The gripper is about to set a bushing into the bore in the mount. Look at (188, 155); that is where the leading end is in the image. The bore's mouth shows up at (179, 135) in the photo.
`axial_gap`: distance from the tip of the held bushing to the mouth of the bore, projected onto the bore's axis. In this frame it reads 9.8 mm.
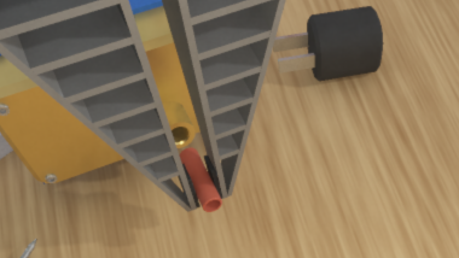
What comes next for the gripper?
It's lined up and straight, so guide it straight in.
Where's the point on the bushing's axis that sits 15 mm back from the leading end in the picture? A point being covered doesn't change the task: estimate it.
(203, 186)
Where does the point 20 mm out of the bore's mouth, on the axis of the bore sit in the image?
(198, 176)
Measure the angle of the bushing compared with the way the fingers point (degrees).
90
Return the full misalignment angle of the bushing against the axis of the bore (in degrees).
0
